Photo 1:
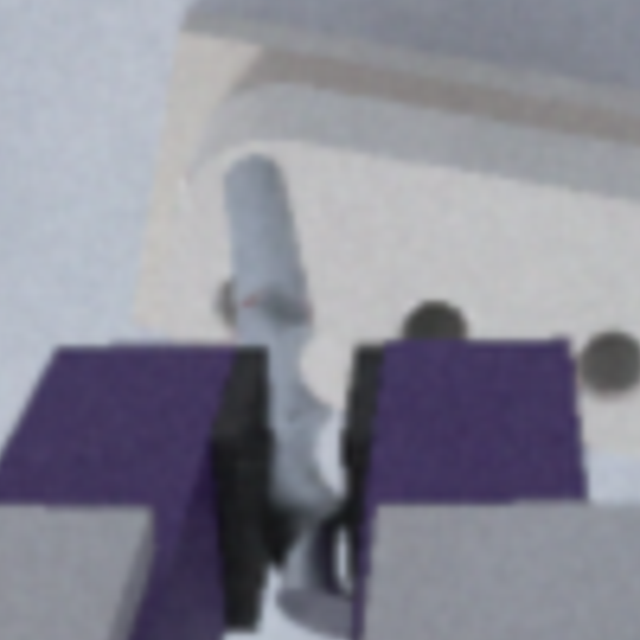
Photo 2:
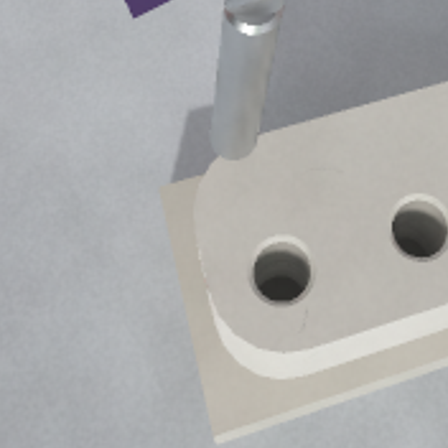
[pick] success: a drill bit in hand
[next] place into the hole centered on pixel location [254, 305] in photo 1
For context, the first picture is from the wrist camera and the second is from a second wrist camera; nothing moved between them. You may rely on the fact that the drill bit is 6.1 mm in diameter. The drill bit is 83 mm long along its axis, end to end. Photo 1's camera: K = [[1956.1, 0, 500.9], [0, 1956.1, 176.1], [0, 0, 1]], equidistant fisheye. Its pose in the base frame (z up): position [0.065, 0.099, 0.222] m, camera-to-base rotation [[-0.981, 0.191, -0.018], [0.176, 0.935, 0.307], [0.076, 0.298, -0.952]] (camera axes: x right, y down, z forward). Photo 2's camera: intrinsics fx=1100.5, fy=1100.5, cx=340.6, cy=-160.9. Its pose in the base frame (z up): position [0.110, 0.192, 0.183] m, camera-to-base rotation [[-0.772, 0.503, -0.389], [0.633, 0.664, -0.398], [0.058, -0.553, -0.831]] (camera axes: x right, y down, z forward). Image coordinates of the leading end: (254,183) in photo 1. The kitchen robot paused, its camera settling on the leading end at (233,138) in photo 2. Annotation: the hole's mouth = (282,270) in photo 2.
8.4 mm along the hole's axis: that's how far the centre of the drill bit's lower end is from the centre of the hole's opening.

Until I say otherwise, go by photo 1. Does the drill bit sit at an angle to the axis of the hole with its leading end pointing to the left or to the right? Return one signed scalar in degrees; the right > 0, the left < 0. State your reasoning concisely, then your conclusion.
Leading end at (254,183)
50 mm back along its center line: (286,388)
If it were straight, that would be at (224,392)
The difference has a component of 60.7 px to the right
At about 13.84 px/mm, that's 60.7 / 13.84 = 4.4 mm
Its back end leans asin(4.4 / 50) = 5° that way, so its leading end points to the left
Answer: -5
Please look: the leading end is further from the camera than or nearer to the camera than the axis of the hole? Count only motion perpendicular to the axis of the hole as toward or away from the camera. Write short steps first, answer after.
Photo 1: leading end at (254,183), hole at (254,305)
Photo 2: leading end at (233,138), hole at (282,270)
Let g be the gap along the axis, d the offset away from photo 1's camera, and s the offset to the right in photo 1
s ≈ -1.6 mm
In photo 1 it looks -11.7 mm out along the axis: 0.36 g + 0.93 d + 0.01 s = -11.7
In photo 2 it looks 15.5 mm out along the axis: 0.21 g - 0.91 d + 0.36 s = 15.5
Solving: g = 8.3 mm, d = -15.8 mm
Answer: Nearer
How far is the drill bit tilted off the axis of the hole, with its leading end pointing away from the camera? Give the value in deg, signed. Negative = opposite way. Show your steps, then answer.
If it were straight, the drill bit would be seen about 18° from end-on
It's seen about 17° from end-on
Its back end leans 18 - 17 = 1° nearer to the camera, so its leading end points further from the camera
Answer: 1
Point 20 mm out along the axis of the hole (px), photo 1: (245,382)
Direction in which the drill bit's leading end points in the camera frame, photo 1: [-0.16, -0.29, 0.94]
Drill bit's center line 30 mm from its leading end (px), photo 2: (249,36)
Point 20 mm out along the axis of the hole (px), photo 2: (284,230)
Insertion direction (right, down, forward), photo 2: [-0.06, 0.55, 0.83]
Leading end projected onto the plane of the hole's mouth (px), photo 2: (235,159)
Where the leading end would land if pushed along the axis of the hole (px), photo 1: (258,158)
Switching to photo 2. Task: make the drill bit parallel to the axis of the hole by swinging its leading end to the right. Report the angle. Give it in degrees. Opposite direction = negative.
4
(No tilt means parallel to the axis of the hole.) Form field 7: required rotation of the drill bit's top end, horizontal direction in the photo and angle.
Left, 4°
